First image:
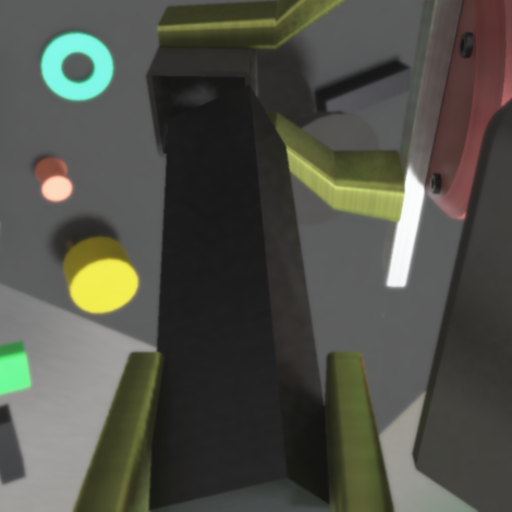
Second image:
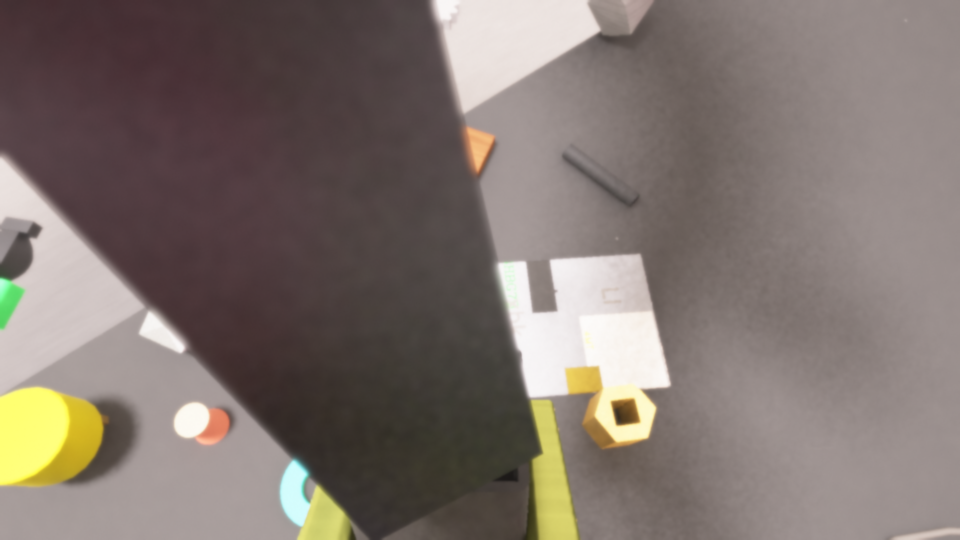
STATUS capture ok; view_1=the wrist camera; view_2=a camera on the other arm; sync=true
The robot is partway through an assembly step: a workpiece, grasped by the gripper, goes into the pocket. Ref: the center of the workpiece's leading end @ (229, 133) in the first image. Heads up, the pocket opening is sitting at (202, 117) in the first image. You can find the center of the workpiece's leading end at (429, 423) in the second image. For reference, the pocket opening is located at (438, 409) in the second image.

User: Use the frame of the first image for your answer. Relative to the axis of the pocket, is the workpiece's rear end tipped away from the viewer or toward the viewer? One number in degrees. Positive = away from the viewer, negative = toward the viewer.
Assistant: 8
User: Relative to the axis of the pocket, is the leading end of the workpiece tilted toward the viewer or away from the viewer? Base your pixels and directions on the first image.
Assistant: Toward
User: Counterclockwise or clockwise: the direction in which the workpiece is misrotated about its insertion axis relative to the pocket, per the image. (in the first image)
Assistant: counterclockwise
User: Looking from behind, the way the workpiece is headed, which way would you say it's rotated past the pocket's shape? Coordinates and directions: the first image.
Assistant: Counterclockwise.
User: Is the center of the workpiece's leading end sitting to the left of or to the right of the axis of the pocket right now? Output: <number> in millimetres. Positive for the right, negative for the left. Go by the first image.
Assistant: 6.3
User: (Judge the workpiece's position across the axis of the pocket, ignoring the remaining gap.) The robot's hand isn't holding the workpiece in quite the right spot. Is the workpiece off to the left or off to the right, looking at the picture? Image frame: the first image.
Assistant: It's off to the right.
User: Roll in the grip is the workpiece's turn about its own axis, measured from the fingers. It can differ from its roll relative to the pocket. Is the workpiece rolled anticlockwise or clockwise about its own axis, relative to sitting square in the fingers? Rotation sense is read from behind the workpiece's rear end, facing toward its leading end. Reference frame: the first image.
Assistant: Anticlockwise
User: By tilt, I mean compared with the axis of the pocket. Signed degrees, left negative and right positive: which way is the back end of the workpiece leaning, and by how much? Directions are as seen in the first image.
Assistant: +8°
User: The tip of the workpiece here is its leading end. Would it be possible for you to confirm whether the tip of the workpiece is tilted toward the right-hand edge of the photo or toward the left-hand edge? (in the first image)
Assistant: It is tilted toward the left-hand edge.
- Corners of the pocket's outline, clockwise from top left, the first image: (151, 75), (244, 77), (247, 155), (163, 154)
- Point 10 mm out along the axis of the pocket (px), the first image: (196, 141)
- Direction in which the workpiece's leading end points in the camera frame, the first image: [-0.10, -0.76, 0.65]
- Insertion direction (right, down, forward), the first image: [0.01, -0.64, 0.77]
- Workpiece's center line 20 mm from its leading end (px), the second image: (367, 302)
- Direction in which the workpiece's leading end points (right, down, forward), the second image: [0.20, 0.69, 0.69]
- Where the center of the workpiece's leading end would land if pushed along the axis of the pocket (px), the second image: (433, 455)
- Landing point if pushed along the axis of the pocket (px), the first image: (231, 118)
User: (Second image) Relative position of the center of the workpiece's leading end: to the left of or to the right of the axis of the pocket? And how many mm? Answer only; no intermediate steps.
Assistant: Left, 1.3 mm
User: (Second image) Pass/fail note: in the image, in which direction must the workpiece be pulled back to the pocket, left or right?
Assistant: Right
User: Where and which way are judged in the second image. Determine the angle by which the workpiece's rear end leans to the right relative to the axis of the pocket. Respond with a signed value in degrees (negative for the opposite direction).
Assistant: -11
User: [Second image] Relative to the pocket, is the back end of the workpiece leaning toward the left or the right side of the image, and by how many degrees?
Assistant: Toward the left side, 11 degrees
